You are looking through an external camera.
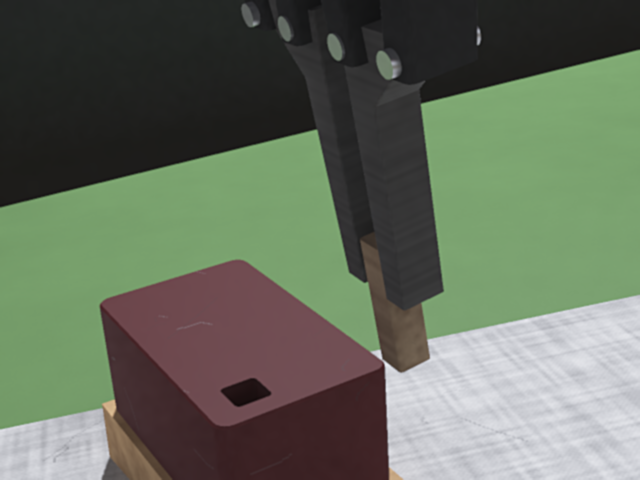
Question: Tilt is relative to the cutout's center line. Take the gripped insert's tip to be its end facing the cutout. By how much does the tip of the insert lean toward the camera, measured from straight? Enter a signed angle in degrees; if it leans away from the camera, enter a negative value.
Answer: -3°

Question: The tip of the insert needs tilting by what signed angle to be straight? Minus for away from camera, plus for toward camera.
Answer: +3°

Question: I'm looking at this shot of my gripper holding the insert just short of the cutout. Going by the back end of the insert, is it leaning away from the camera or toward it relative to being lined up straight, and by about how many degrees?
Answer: Toward the camera, 3°

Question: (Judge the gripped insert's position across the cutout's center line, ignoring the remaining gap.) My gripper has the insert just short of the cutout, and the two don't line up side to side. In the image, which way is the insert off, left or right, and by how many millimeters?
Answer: Right, 32.7 mm

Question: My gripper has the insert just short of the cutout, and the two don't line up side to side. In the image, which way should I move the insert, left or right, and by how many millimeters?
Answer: Left, 32.7 mm

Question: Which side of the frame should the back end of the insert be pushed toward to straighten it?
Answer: Right

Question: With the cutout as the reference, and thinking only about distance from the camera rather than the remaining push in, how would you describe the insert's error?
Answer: Further from the camera than the target

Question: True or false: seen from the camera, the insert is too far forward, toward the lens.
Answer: False

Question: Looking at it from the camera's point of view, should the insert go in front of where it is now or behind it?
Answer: front
